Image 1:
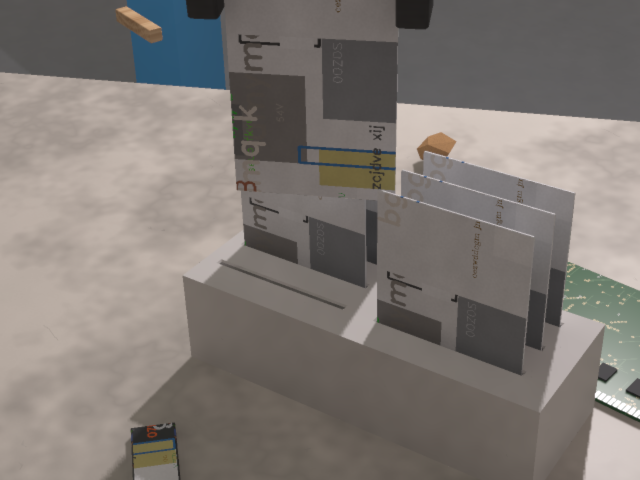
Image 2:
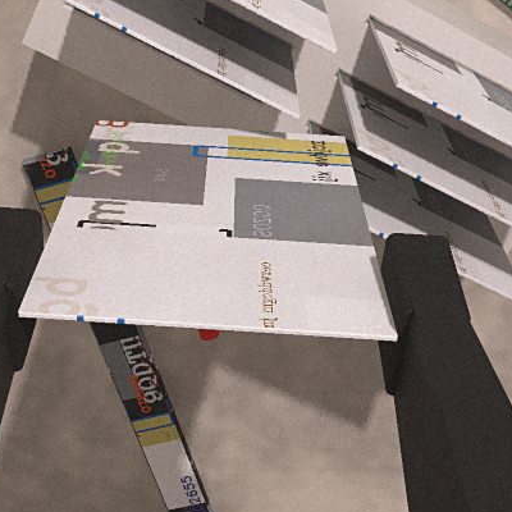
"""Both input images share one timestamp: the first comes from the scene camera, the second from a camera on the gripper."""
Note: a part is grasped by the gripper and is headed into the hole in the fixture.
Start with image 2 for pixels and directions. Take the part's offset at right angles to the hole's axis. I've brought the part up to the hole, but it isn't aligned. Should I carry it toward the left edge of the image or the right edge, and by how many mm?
The left edge, 15.3 mm
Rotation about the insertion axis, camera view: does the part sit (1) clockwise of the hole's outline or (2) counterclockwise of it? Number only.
2
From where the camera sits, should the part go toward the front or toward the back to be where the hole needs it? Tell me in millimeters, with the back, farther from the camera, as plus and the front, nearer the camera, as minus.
-3.0 mm
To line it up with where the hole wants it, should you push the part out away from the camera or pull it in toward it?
Pull in
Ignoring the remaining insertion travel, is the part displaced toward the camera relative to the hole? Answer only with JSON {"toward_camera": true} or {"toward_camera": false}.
{"toward_camera": false}
